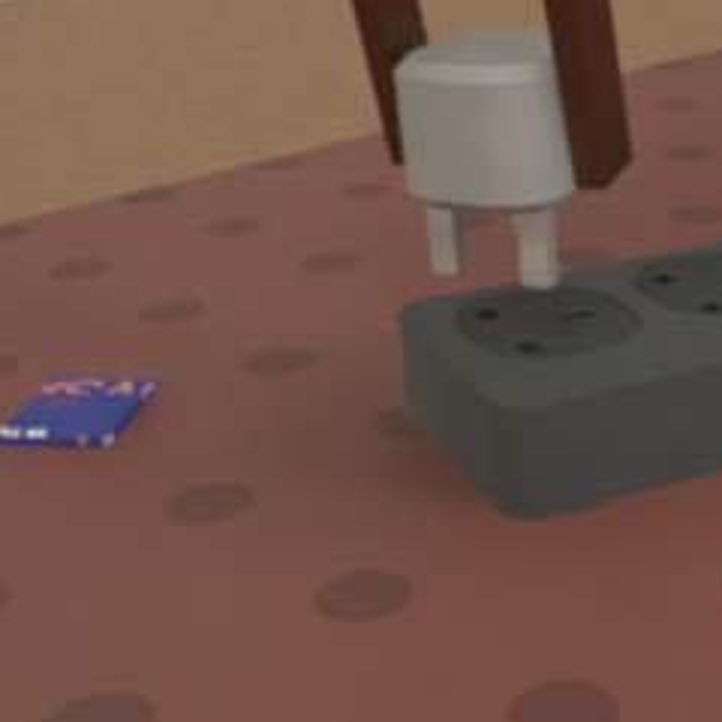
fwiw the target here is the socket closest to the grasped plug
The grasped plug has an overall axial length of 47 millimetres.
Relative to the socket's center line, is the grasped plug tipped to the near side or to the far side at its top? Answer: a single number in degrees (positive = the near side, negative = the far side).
0

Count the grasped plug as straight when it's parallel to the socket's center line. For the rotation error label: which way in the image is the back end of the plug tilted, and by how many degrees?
Left, 2°

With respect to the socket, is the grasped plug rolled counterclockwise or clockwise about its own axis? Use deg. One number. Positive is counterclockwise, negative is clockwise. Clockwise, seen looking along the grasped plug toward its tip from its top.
35

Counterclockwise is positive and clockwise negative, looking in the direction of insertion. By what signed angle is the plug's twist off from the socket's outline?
+35°

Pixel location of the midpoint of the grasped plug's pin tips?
(518, 264)

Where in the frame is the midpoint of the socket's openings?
(546, 320)

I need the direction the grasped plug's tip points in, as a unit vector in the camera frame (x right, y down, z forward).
[0.05, 0.91, 0.40]

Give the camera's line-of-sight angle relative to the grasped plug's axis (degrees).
70 degrees

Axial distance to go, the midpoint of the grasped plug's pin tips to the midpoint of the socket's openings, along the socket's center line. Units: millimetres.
14 mm

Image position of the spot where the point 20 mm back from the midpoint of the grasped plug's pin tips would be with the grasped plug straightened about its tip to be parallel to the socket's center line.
(513, 173)

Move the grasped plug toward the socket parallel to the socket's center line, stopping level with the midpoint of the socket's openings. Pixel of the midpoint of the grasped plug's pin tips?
(521, 325)
